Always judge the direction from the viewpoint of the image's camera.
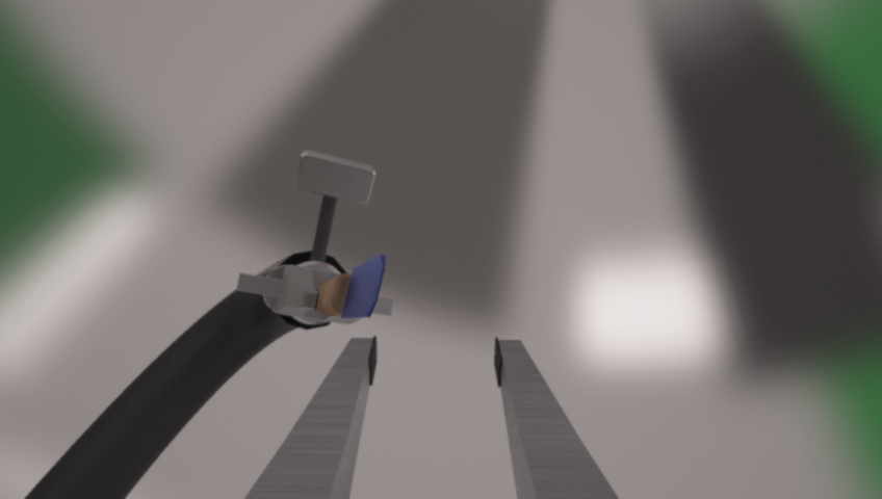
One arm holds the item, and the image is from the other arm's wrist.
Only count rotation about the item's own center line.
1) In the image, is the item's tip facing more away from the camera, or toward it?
toward
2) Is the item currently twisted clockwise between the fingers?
yes
